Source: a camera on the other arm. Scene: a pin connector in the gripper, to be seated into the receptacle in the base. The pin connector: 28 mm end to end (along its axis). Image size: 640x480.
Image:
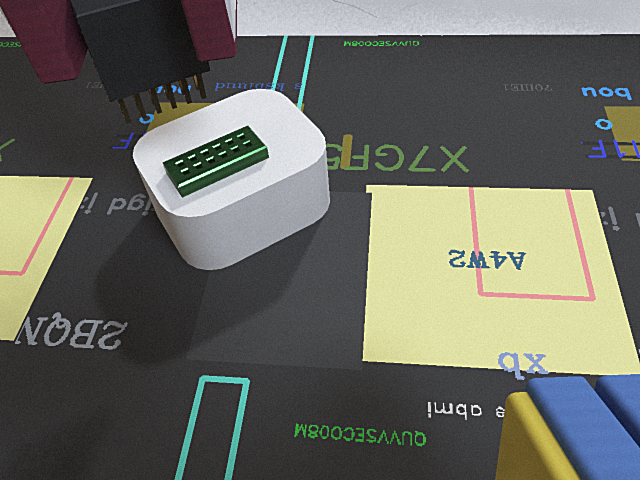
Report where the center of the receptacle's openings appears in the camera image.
x=214, y=153

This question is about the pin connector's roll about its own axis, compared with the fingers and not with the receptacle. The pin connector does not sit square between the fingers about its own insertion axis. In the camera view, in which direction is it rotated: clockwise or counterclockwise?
Counterclockwise

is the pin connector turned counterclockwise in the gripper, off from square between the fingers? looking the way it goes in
yes

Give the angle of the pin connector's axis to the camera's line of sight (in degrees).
52 degrees

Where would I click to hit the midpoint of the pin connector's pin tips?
x=164, y=104

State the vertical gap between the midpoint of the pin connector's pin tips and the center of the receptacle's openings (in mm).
19 mm

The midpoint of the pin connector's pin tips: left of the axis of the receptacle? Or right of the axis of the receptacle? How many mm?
Left, 8 mm

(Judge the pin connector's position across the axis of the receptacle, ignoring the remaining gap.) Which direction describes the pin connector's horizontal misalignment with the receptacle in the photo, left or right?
Left

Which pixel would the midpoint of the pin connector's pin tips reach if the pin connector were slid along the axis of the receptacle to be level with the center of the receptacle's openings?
x=184, y=165

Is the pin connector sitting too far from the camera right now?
No

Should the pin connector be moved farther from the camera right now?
Yes

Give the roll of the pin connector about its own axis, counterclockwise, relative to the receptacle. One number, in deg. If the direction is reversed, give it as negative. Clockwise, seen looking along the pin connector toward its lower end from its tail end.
-5

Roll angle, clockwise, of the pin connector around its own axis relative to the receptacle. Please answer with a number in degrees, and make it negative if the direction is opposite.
5

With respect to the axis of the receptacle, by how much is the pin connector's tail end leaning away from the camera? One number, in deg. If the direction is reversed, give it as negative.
-3

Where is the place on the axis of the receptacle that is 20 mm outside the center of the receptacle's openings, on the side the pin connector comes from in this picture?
x=196, y=88

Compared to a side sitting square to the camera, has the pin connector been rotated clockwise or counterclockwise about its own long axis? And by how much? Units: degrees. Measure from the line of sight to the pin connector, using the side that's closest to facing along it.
Counterclockwise, 7 degrees

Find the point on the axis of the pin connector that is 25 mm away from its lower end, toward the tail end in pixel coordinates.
x=133, y=2

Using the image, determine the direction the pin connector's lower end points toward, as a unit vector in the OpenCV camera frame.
[0.02, 0.59, 0.80]

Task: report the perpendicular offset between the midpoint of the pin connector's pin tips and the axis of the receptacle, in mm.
8 mm
